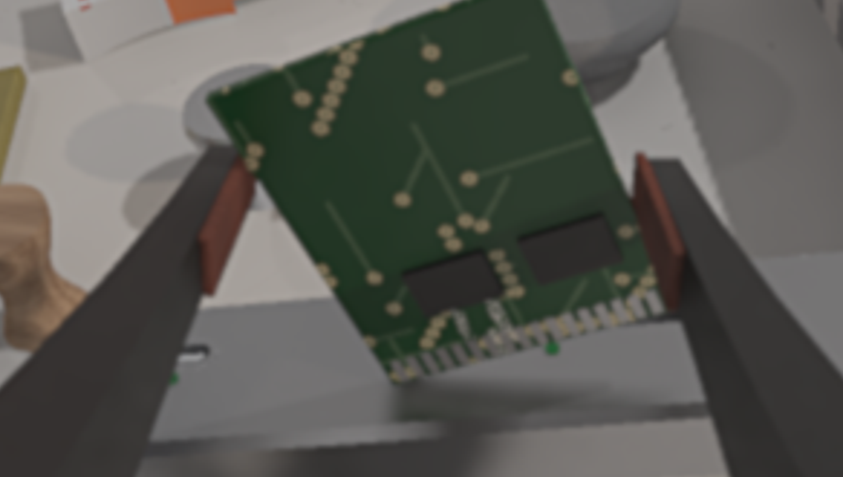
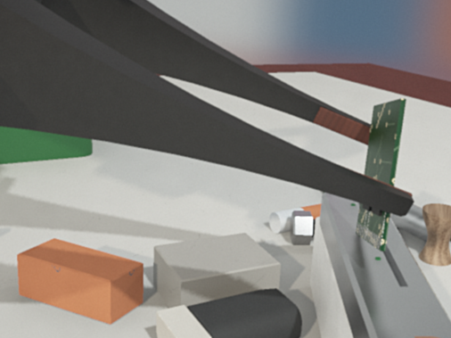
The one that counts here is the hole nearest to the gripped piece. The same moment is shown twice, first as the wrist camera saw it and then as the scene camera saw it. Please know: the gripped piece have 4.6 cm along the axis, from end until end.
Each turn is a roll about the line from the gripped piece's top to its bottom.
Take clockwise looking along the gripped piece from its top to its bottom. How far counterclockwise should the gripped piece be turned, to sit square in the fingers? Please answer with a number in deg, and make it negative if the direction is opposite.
2
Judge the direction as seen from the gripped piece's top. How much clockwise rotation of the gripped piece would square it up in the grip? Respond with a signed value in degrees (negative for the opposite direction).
-2
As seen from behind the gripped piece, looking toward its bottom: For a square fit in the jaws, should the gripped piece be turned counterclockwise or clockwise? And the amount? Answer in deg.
2° counterclockwise
